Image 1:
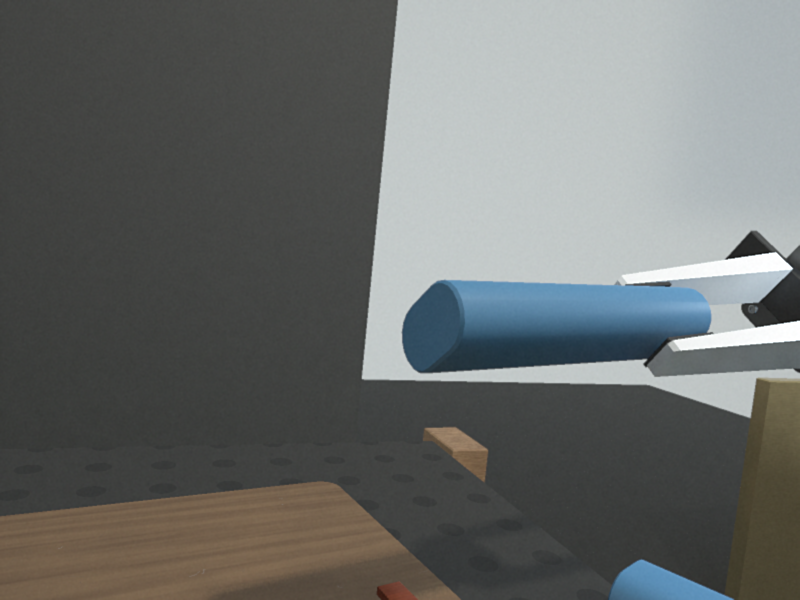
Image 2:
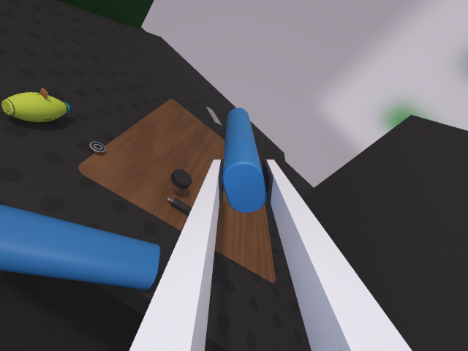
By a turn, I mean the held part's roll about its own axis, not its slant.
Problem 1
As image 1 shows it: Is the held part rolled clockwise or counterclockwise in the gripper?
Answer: clockwise
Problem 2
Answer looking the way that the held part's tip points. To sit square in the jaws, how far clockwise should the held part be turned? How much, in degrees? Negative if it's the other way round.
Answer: +13
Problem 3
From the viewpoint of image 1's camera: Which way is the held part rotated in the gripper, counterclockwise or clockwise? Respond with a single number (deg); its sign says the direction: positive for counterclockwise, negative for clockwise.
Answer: -13
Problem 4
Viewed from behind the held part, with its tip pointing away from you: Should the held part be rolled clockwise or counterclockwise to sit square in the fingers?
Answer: clockwise
